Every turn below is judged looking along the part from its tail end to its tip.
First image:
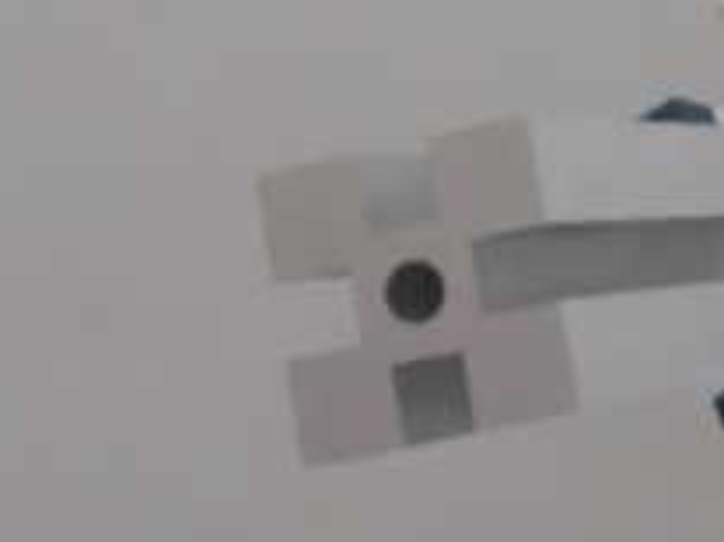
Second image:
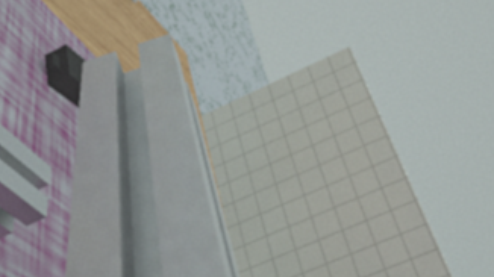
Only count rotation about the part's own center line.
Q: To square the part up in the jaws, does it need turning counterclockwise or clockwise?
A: clockwise
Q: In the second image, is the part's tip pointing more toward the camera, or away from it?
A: away
